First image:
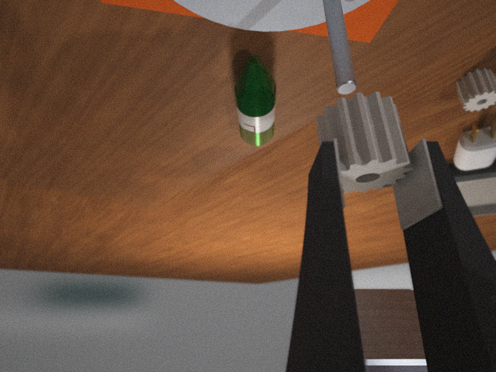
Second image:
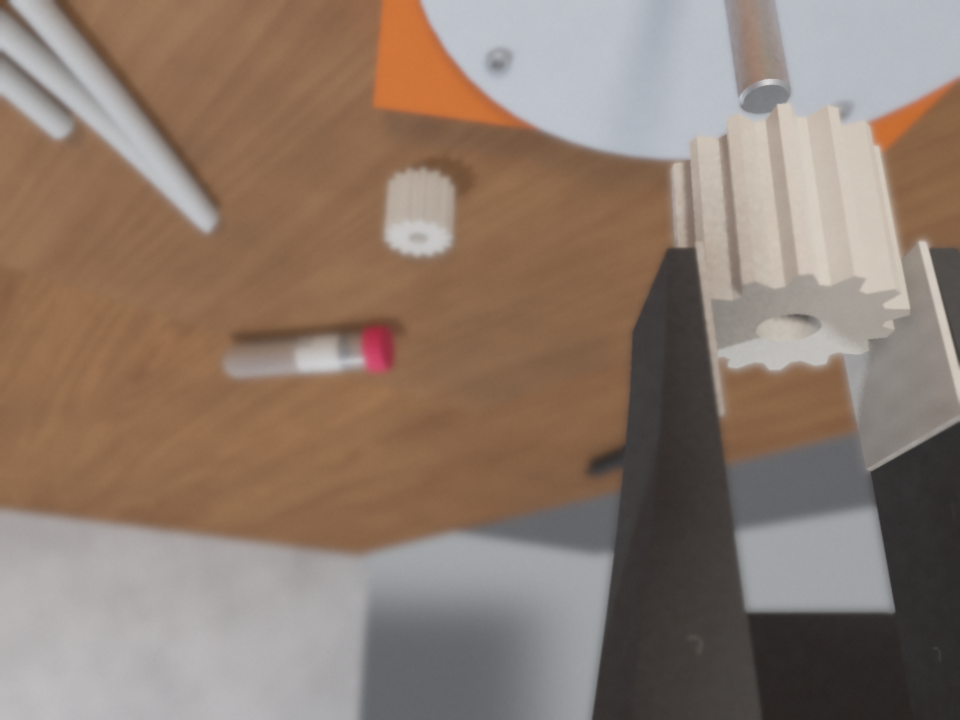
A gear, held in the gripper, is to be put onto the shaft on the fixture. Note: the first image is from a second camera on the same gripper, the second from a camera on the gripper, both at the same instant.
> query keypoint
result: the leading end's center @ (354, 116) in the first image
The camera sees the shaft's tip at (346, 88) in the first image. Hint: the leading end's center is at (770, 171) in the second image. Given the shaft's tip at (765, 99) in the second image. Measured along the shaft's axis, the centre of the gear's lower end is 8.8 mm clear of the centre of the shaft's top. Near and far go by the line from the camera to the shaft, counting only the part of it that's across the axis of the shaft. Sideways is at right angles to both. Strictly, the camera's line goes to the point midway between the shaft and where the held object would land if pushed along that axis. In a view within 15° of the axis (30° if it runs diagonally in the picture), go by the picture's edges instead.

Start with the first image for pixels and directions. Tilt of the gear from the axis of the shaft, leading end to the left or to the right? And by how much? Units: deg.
2° left
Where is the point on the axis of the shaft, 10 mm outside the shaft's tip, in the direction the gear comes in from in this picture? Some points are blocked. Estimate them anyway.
(352, 120)
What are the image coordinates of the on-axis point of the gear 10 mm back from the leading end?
(361, 151)
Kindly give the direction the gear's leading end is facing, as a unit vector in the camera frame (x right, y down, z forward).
[-0.05, -0.92, 0.38]
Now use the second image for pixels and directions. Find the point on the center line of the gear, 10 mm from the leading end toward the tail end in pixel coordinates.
(780, 259)
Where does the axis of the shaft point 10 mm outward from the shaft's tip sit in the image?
(778, 180)
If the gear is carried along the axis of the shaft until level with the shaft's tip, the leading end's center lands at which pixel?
(759, 100)
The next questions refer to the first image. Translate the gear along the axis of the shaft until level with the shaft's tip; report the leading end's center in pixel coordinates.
(349, 88)
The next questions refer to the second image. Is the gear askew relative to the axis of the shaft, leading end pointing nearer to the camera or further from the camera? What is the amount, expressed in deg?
1° further
